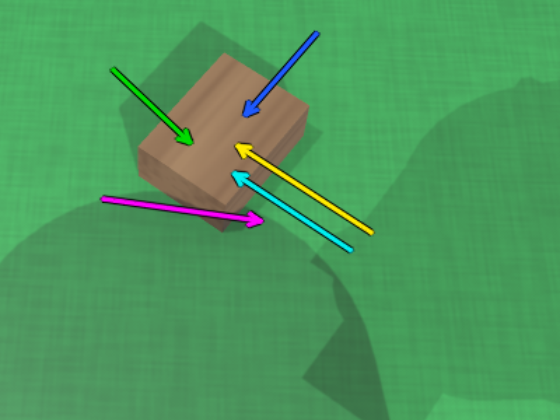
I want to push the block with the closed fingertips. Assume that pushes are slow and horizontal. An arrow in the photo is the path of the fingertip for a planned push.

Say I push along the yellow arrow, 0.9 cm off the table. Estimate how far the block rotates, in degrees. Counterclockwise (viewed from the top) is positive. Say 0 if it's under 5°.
0

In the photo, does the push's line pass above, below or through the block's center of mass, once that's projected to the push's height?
Through it

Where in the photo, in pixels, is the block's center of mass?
(223, 140)
